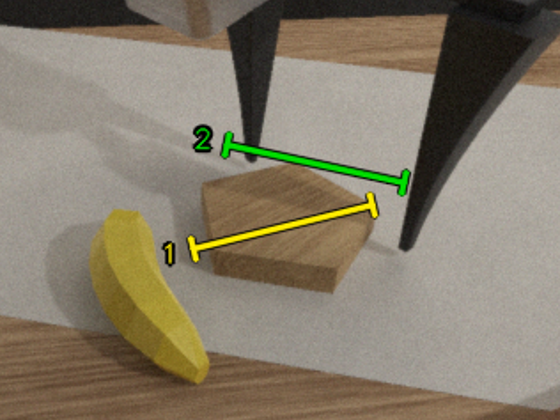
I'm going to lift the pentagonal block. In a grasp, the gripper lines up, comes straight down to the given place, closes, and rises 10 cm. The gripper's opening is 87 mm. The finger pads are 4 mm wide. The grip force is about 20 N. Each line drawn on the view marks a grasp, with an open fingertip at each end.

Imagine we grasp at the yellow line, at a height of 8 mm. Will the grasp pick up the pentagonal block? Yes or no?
Yes
